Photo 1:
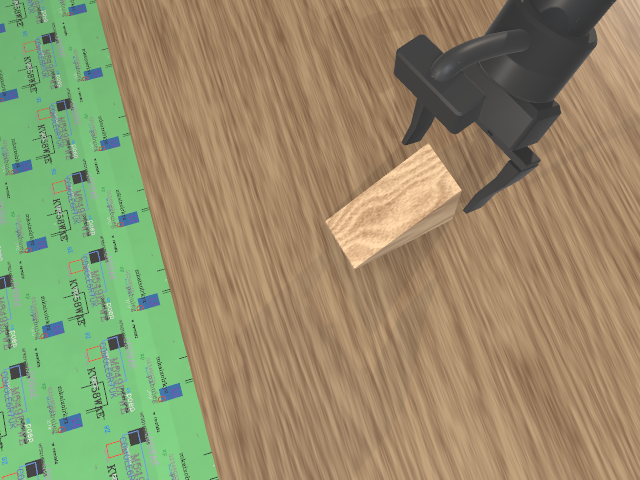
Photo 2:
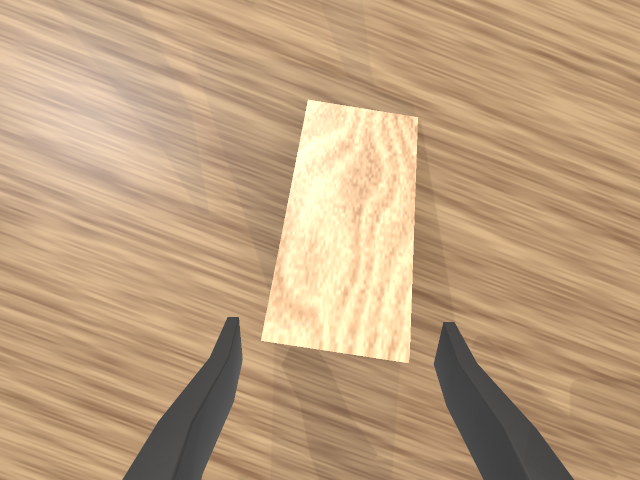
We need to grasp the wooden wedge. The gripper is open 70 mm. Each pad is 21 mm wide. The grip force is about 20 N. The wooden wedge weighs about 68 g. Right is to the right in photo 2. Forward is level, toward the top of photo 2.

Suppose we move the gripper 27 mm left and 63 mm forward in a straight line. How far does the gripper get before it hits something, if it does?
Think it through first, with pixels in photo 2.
Path of the gripper's tip: (339, 341) to (262, 162)
Height above the table: 31 mm to 31 mm
After 26 mm, a finger hits the wooden wedge at (412, 263).
Answer: About 26 mm
